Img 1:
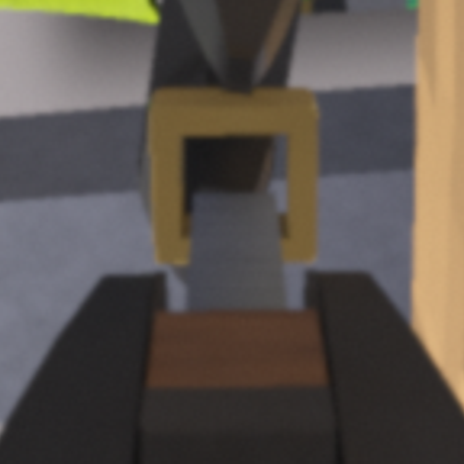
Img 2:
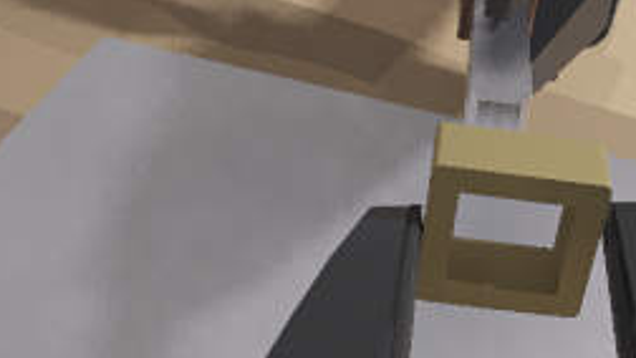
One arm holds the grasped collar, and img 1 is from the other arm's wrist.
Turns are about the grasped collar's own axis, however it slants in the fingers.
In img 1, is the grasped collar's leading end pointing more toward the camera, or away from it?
toward

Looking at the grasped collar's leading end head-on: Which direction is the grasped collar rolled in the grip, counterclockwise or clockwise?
counterclockwise
